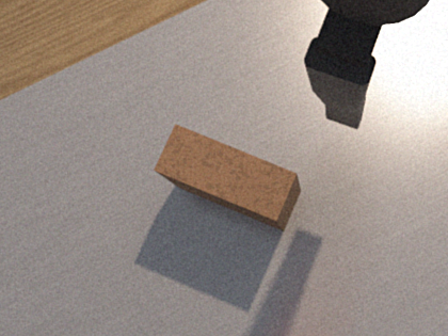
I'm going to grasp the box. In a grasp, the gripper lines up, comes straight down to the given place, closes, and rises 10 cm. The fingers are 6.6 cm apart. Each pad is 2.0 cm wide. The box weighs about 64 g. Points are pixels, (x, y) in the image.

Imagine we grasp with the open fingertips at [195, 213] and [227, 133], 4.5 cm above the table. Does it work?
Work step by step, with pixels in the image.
Way in: clear.
The fingers overlap it by 2.7 cm from their tips.
Width at the pads: 3.7 cm
Once gripped, the pads press on it head-on.
Weight: about 64 g
Center of mass: [233, 181], 1.6 cm horizontally from the middle of where it's gripped
The pads can hold that.
Answer: Yes
